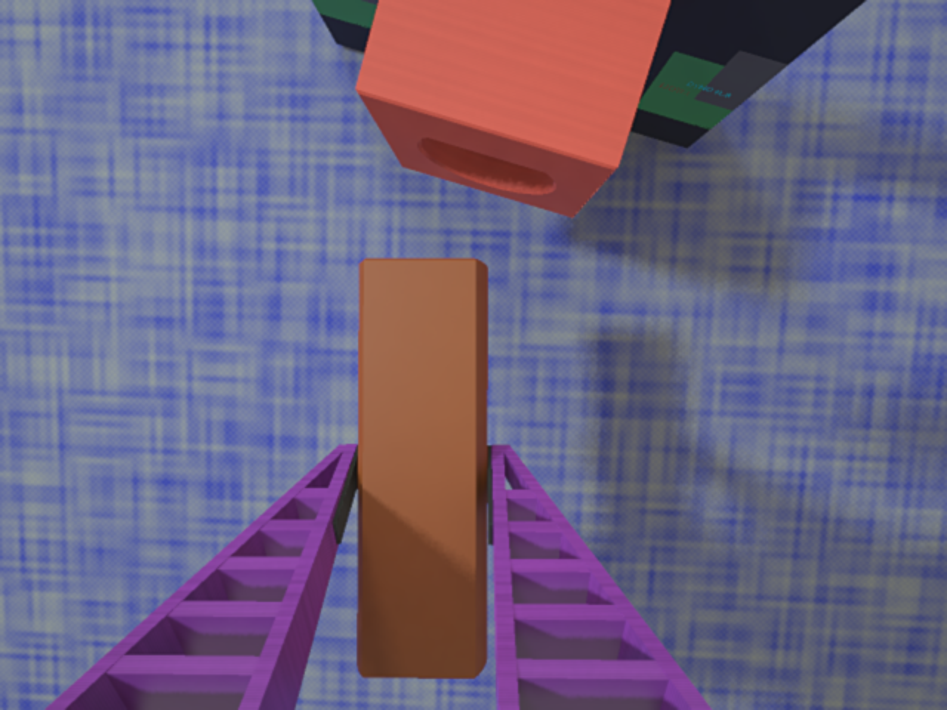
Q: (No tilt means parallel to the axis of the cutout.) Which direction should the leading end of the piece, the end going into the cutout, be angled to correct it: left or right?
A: right
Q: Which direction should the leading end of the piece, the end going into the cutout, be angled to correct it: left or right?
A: right
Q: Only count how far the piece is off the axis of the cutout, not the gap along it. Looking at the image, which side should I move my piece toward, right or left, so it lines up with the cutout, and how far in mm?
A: Right, 6.1 mm
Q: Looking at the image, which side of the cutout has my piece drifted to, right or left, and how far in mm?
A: Left, 6.1 mm
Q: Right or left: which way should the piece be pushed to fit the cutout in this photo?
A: It should be pushed to the right.
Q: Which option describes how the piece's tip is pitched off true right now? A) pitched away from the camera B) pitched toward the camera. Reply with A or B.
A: A
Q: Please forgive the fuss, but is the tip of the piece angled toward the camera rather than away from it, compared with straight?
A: No
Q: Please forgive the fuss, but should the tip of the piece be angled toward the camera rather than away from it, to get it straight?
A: Yes
